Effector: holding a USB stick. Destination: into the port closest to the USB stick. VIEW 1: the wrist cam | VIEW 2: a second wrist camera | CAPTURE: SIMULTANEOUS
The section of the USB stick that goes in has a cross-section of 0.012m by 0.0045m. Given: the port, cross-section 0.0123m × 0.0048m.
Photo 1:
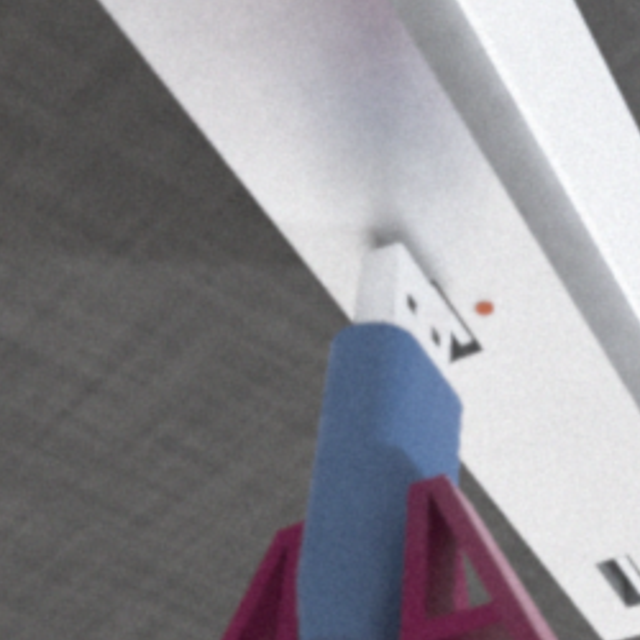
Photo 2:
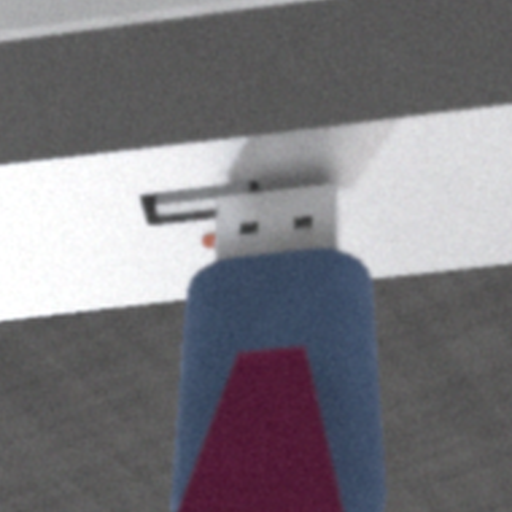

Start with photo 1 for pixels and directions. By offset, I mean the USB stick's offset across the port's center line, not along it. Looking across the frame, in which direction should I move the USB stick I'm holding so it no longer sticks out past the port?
To the right.

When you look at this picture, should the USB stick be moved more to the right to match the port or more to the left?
right

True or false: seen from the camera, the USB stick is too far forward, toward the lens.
True

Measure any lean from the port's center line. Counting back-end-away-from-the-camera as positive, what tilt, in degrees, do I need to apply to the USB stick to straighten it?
-2.4 degrees

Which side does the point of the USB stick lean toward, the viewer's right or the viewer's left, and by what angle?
The viewer's right, 5.1°
